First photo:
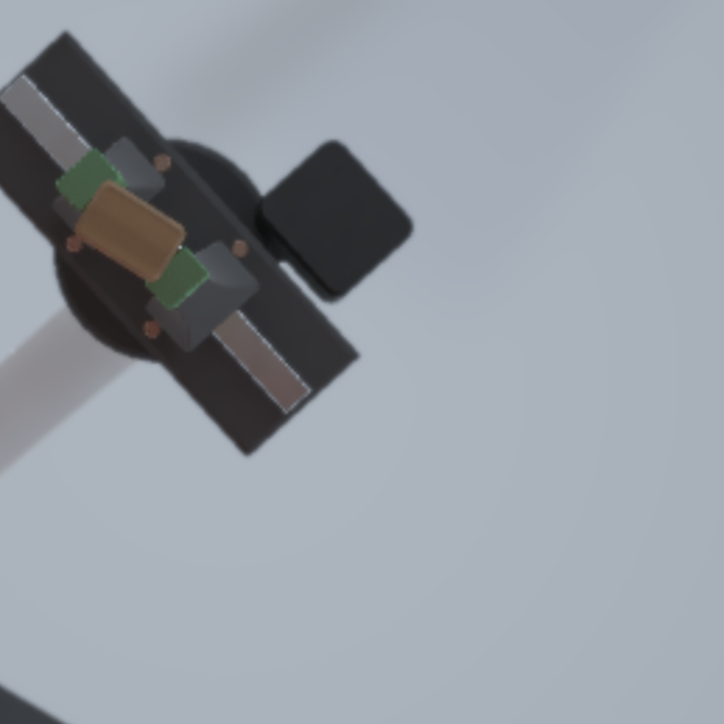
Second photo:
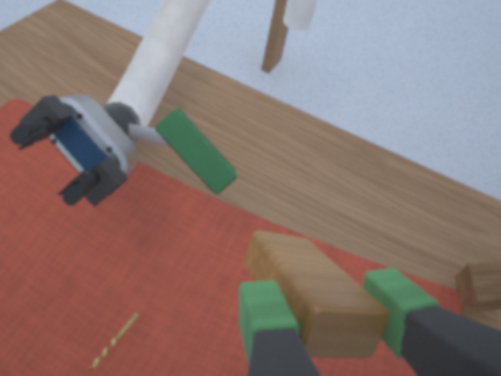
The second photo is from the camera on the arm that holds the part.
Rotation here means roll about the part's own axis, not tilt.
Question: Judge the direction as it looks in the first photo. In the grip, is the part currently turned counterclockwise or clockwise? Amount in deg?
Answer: 15 degrees counterclockwise
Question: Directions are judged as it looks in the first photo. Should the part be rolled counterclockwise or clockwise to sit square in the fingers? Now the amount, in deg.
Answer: 15 degrees clockwise
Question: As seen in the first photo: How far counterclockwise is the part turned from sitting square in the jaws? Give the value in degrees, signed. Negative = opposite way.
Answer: 15
